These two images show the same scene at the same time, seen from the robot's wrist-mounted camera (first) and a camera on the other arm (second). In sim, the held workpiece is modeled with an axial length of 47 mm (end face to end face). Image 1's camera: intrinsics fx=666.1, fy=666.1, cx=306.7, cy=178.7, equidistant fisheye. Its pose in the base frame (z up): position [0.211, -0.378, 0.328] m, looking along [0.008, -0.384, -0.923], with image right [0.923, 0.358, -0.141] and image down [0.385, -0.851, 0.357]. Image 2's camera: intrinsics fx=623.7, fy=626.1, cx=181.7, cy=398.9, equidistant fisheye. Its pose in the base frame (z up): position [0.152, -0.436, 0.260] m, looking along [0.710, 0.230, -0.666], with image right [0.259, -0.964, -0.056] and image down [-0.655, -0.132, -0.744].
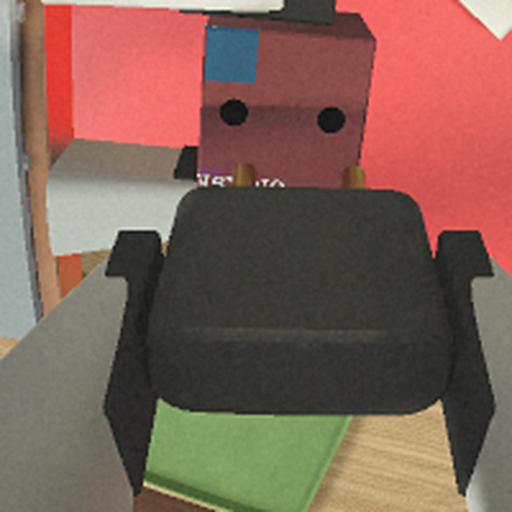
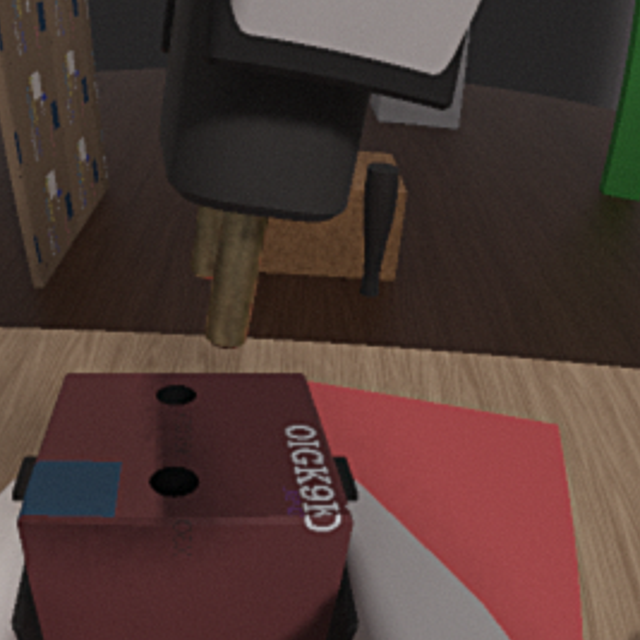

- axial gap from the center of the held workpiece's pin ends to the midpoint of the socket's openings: 15.8 mm
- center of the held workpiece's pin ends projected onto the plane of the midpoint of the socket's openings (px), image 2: (211, 420)
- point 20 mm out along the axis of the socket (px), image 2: (173, 278)
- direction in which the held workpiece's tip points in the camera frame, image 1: [-0.01, -0.53, 0.84]
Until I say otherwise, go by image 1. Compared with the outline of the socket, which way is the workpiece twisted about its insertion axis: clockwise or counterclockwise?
It's twisted counterclockwise.
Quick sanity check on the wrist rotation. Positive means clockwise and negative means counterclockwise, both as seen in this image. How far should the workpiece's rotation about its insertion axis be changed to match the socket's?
4.0°
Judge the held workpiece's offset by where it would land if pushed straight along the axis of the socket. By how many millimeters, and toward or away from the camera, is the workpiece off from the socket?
5.0 mm away from the camera.
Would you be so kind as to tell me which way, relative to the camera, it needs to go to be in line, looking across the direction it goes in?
Toward the camera
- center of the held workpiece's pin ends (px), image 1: (299, 173)
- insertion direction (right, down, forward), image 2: [0.00, 0.86, 0.51]
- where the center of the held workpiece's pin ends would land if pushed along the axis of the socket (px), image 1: (296, 139)
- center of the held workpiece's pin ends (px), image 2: (214, 303)
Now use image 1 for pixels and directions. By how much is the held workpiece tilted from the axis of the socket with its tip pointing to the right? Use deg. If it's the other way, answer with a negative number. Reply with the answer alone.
2.7
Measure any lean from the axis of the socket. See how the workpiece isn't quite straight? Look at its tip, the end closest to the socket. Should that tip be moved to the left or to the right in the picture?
Left
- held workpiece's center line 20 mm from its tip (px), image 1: (299, 243)
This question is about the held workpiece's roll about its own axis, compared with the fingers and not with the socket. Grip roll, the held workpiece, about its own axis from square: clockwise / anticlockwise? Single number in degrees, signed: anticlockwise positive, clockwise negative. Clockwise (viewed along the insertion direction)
-1.7
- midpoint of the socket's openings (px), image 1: (282, 116)
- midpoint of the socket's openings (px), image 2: (175, 433)
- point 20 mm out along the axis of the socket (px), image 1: (284, 157)
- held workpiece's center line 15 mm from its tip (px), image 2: (234, 176)
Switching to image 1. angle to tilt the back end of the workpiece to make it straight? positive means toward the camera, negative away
+6.8°
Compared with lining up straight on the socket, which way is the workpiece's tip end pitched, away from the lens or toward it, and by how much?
Toward the lens, 6.8°
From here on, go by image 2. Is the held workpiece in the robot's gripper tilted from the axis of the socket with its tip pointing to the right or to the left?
left
